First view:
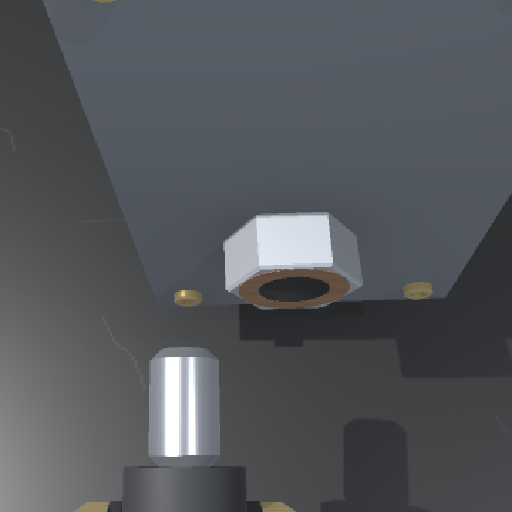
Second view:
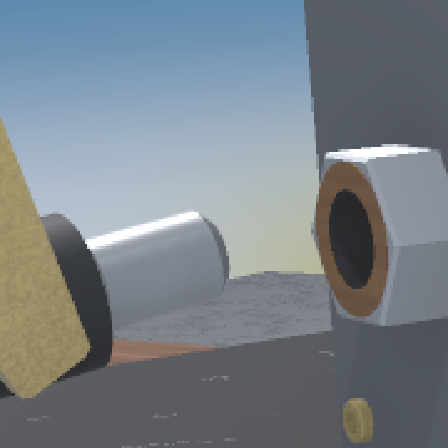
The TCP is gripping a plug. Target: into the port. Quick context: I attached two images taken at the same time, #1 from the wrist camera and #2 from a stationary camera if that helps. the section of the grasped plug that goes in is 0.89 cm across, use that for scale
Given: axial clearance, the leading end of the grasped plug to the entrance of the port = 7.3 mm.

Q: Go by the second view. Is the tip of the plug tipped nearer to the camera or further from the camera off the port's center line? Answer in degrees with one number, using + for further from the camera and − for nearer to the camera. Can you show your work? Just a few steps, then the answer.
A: Tip at (214, 251)
10 mm back along its center line: (117, 279)
If it were straight, that would be at (115, 264)
The difference has a component of 1.2 px further from the camera
At about 3.95 px/mm, that's 1.2 / 3.95 = 0.3 mm
Its back end leans asin(0.3 / 10) = 2° that way, so its tip points nearer to the camera
Answer: -2
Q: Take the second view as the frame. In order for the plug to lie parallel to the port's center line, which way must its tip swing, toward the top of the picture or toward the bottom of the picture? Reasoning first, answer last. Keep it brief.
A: Tip at (214, 251)
10 mm back along its center line: (117, 279)
If it were straight, that would be at (115, 264)
The difference has a component of 15.1 px toward the bottom of the picture
At about 10.72 px/mm, that's 15.1 / 10.72 = 1.4 mm
Its back end leans asin(1.4 / 10) = 8° that way, so its tip points toward the top of the picture
Answer: Down
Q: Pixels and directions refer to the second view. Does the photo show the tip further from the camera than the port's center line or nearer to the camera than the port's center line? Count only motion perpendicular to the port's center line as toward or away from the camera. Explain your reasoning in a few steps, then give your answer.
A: The second view: tip at (214, 251), port at (351, 239)
The first view: tip at (184, 350), port at (293, 289)
Let g be the gap along the axis, d the offset away from the second view's camera, and s the offset downward in the second view
s ≈ -0.6 mm
In the second view it looks 12.9 mm out along the axis: 0.9 g + 0.43 d = 12.9
In the first view it looks -14.7 mm across the axis (right is positive): -1.0 d + 0.07 s = -14.7
Solving: g = 7.3 mm, d = 14.7 mm
Answer: Further
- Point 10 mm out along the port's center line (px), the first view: (299, 365)
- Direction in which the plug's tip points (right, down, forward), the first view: [0.00, -0.93, 0.37]
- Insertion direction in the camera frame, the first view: [0.00, -0.87, 0.50]
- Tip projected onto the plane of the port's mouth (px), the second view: (284, 241)
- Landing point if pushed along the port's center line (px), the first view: (184, 297)
